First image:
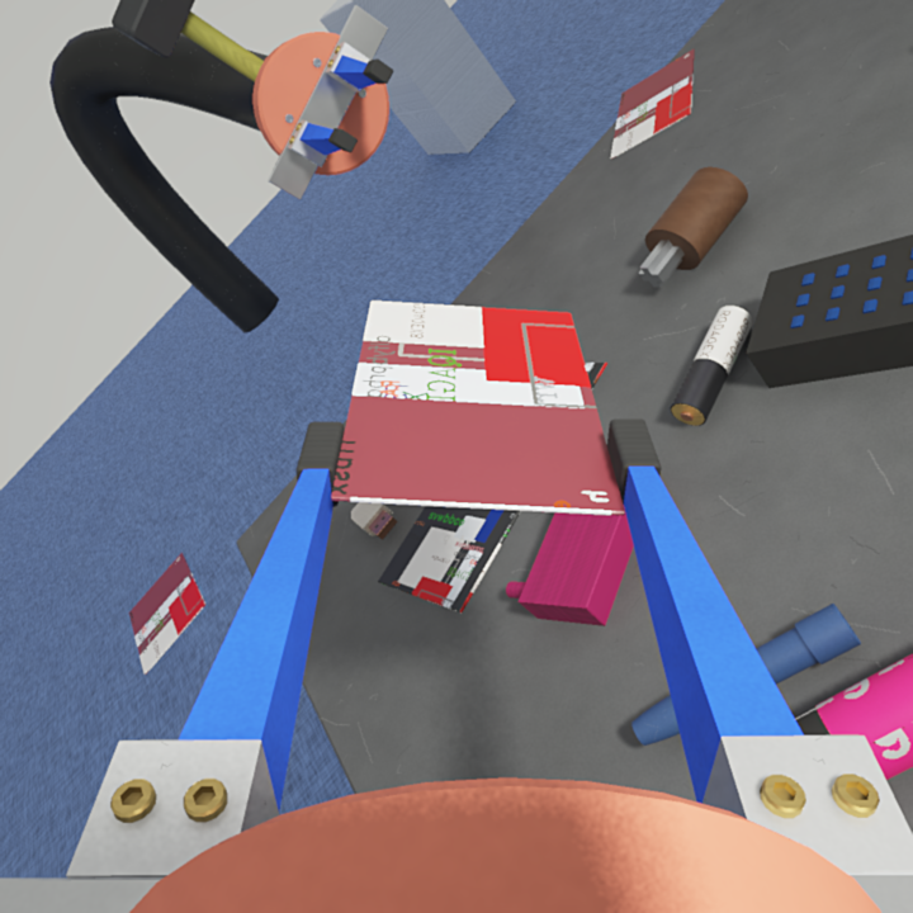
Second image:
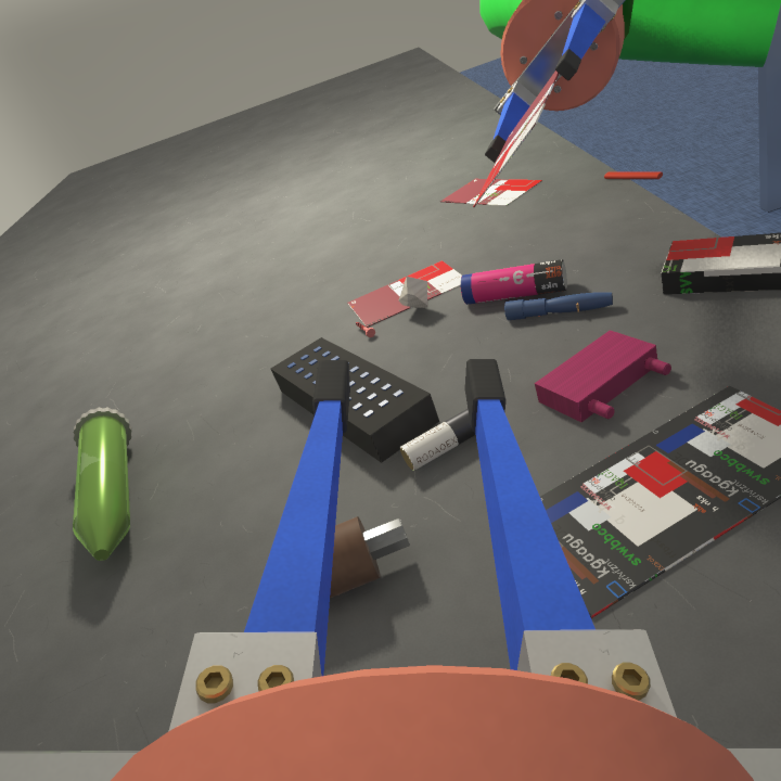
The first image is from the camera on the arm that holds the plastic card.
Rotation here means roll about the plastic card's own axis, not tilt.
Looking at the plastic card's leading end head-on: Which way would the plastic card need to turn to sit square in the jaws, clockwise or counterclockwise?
clockwise

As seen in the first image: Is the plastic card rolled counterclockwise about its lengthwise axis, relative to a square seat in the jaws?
no

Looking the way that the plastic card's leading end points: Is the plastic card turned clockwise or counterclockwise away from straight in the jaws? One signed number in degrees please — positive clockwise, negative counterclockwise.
4

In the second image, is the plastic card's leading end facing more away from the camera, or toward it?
toward

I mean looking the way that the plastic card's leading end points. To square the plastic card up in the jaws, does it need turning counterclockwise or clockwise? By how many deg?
counterclockwise, 4°
